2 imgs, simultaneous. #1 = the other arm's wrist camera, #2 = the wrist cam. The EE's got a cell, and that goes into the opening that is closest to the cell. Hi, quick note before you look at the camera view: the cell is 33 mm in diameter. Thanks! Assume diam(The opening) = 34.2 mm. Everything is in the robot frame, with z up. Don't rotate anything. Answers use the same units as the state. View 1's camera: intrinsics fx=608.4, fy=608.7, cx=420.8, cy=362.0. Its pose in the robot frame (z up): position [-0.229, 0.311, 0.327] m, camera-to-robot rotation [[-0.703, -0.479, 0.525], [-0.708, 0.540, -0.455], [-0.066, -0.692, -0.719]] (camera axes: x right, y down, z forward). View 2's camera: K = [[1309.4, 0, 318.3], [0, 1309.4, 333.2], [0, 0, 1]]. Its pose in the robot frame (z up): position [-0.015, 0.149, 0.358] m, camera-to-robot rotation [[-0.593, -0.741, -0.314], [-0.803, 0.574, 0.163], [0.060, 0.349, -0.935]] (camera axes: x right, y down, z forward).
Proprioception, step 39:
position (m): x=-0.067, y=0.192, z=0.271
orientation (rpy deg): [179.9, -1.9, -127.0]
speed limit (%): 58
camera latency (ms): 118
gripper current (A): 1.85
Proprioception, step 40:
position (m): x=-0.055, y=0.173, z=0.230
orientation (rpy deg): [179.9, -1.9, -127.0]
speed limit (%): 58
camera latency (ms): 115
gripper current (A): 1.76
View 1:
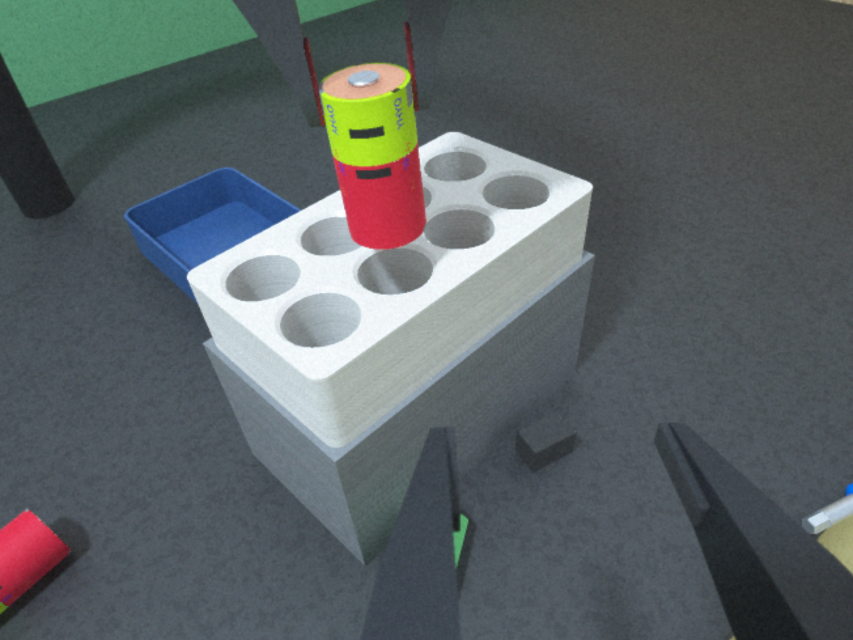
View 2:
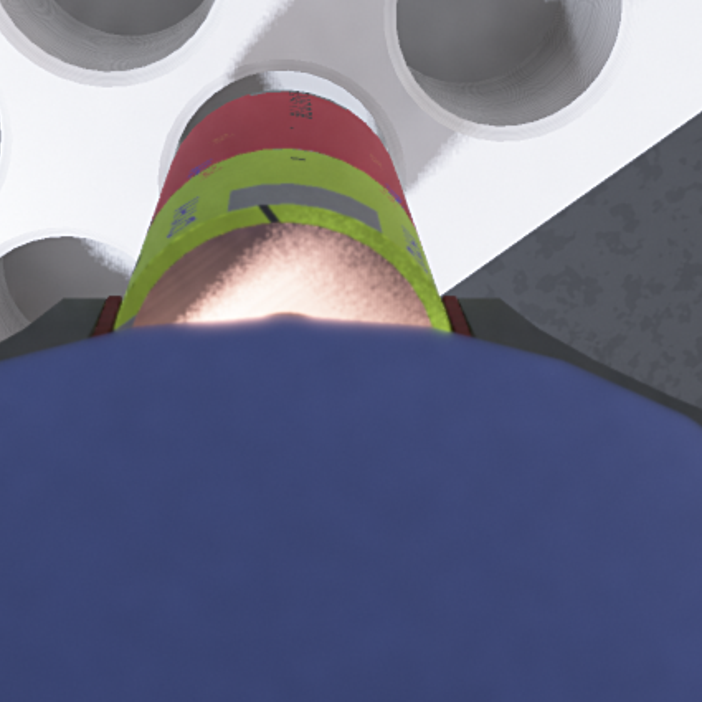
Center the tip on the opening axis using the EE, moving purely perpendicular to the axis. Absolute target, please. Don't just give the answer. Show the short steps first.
Now at x=-0.055, y=0.173, z=0.230
Move by x=-0.002, y=0.000, z=0.000
x: -0.055 - 0.002 = -0.057
y: 0.173 + 0.000 = 0.173
z: 0.230 + 0.000 = 0.230
So: x=-0.057, y=0.173, z=0.230
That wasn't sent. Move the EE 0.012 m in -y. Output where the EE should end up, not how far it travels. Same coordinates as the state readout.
x=-0.055, y=0.161, z=0.230
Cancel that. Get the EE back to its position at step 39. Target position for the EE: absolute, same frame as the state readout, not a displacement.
x=-0.067, y=0.192, z=0.271
